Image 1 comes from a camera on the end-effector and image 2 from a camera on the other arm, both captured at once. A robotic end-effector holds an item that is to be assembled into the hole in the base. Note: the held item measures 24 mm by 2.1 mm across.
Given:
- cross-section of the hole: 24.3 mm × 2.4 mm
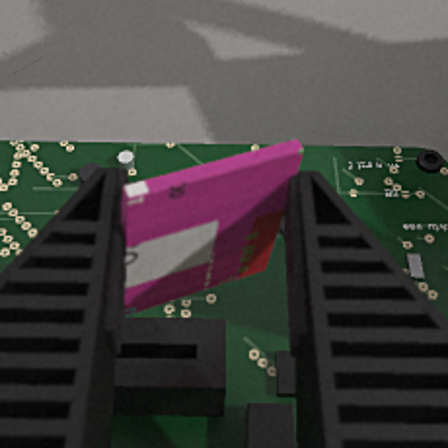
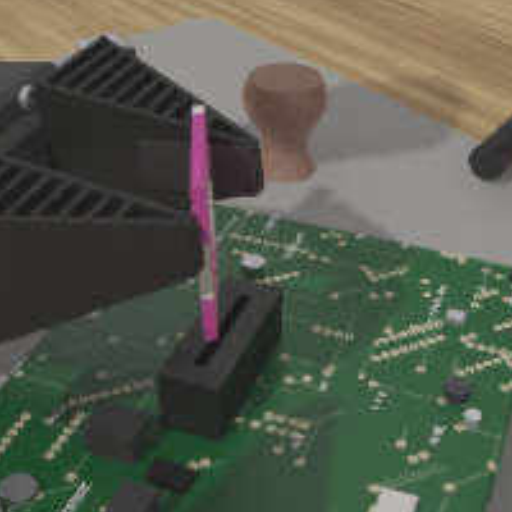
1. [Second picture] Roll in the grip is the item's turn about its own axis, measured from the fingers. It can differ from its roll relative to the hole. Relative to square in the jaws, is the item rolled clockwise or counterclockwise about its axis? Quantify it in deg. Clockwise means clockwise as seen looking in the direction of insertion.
Counterclockwise, 23.3°
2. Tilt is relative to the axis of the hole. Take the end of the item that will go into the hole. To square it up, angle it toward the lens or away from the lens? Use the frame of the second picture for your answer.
Toward the lens
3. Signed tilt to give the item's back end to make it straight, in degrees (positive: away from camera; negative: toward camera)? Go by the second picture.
+4.5°
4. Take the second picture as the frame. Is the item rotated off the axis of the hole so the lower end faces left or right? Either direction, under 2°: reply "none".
Right
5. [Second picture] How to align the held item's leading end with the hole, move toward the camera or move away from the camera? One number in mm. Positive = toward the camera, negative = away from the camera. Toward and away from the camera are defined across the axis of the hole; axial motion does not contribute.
-12.0
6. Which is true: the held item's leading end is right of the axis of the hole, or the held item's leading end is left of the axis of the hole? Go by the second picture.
Left
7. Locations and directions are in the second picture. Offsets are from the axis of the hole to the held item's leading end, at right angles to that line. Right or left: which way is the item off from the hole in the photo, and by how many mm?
Left, 2.1 mm
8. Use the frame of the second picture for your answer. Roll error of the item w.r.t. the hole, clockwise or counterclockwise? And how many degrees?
Counterclockwise, 23.3°
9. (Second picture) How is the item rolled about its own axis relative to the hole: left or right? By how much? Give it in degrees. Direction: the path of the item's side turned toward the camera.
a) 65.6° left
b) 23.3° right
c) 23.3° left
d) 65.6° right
b
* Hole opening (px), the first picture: [126, 350]
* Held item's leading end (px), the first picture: [194, 287]
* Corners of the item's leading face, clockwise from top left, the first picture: [119, 305], [259, 259], [265, 270], [123, 317]
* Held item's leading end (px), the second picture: [211, 294]
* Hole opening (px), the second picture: [223, 328]
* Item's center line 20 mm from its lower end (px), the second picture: [203, 203]
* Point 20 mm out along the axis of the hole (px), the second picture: [221, 245]
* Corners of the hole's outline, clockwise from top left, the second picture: [240, 294], [251, 296], [204, 367], [192, 364]
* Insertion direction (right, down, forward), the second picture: [-0.01, 0.84, 0.54]
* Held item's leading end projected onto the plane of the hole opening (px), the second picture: [213, 368]
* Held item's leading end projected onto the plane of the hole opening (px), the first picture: [194, 335]
